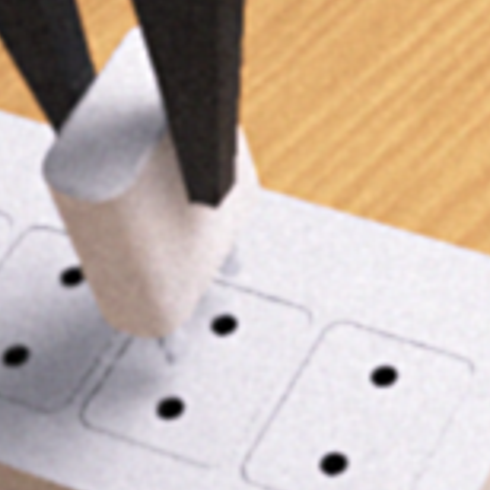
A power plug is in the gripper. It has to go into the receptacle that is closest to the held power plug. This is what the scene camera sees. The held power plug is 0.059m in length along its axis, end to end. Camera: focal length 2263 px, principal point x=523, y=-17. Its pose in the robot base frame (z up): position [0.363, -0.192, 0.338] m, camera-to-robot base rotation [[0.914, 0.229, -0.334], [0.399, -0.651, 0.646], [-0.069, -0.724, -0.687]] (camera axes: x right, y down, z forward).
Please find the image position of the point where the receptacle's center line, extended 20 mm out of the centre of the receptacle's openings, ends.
x=177, y=293
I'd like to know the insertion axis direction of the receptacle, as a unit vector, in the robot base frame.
[0.00, 0.00, -1.00]
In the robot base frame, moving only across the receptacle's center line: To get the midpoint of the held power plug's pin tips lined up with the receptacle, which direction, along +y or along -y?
-y
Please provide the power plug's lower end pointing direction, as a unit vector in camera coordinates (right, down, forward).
[0.10, 0.65, 0.75]
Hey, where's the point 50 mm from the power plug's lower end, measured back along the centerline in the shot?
x=140, y=138
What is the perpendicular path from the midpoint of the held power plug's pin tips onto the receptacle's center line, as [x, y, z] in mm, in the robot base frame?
[0.5, -6.1, 0.0]
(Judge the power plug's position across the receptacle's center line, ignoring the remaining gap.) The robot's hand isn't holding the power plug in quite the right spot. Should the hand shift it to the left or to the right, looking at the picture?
It should shift it to the left.
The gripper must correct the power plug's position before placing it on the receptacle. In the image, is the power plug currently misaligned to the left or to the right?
To the right
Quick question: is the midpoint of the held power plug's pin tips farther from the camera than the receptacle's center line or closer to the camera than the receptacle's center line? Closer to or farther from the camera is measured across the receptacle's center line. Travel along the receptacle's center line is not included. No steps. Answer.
Farther
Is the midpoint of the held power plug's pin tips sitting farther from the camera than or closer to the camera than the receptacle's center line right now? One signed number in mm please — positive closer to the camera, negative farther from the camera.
-4.9
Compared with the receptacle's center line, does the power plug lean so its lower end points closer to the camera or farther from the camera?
Farther
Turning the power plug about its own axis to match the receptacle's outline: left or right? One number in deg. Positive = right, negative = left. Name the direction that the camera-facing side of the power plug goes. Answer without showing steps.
+1
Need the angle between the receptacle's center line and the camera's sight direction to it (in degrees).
39°
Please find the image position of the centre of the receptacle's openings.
x=197, y=366
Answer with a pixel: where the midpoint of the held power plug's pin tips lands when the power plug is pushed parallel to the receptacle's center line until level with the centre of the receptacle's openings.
x=212, y=339
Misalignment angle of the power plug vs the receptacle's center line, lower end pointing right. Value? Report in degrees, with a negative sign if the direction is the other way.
+3
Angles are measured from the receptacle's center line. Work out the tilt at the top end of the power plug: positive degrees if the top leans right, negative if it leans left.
-3°
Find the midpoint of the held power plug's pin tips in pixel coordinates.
x=205, y=312
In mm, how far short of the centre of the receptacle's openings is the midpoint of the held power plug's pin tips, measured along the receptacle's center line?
7.5 mm
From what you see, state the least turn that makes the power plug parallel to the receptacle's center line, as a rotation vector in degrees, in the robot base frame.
[-6, -1, 0]
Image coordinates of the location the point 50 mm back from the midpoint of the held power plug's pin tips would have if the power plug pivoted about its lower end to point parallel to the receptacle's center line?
x=152, y=114
